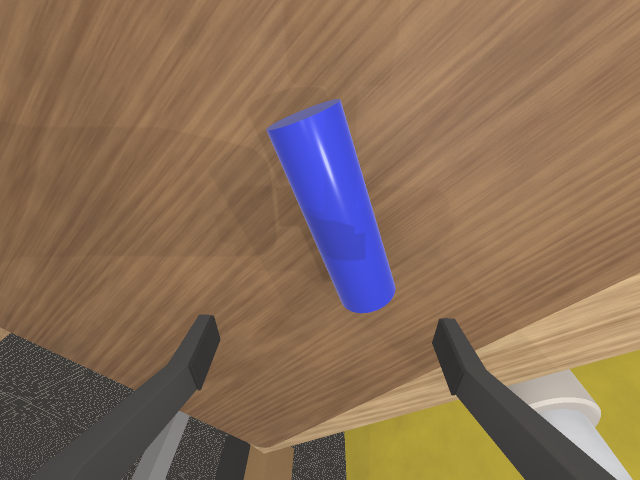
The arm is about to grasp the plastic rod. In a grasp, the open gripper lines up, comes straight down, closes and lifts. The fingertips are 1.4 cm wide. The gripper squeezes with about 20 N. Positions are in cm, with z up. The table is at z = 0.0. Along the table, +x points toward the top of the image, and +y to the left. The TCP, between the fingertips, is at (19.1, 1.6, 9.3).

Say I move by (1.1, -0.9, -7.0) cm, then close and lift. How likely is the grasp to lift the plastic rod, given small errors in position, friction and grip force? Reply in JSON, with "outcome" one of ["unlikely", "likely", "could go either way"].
{"outcome": "could go either way"}

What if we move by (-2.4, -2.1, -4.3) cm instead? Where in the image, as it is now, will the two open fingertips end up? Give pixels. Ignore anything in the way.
(286, 298) and (438, 300)

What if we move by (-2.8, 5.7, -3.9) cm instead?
(149, 305) and (299, 307)

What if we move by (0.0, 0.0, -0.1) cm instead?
(218, 325) and (434, 329)

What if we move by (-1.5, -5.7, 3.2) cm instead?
(367, 440) and (636, 446)
